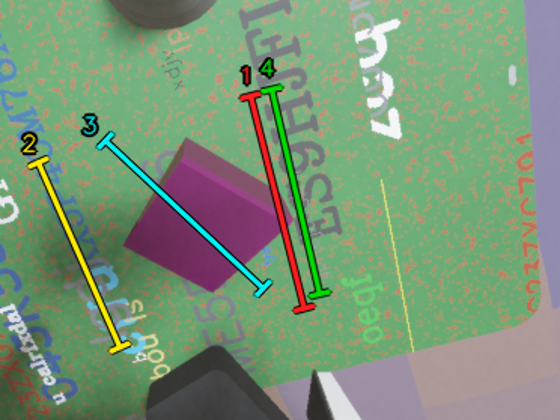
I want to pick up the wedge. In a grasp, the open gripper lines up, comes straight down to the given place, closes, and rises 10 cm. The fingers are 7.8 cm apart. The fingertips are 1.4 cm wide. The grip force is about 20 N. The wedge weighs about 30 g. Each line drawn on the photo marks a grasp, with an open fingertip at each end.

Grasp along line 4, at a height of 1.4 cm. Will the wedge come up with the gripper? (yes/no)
no
